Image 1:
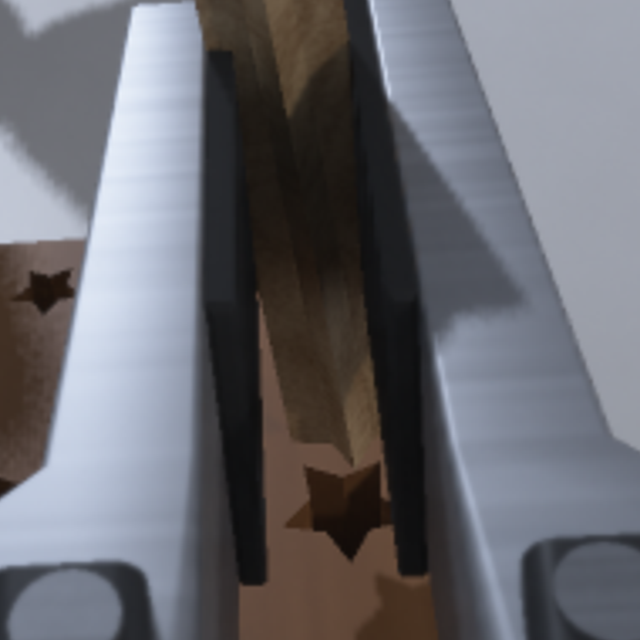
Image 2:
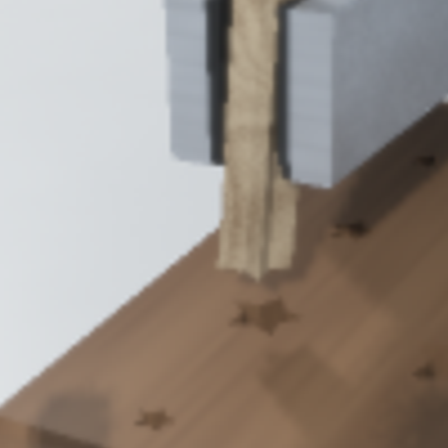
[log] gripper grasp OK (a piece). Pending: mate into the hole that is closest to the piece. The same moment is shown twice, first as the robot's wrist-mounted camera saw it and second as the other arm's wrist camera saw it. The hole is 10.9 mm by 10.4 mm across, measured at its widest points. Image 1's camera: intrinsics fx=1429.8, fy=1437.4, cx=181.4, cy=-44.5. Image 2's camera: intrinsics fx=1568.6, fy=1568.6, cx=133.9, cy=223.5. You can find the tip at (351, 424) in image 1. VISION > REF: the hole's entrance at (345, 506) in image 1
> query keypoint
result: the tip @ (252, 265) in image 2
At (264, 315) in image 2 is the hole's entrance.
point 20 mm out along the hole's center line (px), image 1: (332, 328)
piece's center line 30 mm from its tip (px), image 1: (295, 133)
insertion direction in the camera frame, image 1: [0.10, 0.88, 0.47]
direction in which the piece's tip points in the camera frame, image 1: [0.19, 0.86, 0.47]
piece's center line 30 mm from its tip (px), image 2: (266, 59)
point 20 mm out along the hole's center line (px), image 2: (261, 183)
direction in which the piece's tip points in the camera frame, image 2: [-0.03, 0.89, 0.46]
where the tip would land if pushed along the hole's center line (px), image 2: (253, 317)
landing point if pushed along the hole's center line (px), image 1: (355, 493)

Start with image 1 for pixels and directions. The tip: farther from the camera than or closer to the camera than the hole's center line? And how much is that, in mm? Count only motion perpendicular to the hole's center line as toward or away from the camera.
farther, 1 mm

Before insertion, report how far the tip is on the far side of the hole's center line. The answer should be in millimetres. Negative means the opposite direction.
1

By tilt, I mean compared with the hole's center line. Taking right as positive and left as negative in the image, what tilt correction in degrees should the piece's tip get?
-5°

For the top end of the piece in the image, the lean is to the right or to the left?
left

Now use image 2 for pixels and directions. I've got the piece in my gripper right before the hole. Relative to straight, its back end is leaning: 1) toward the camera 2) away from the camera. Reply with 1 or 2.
1

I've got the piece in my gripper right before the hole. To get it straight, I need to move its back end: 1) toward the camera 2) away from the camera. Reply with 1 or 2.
2
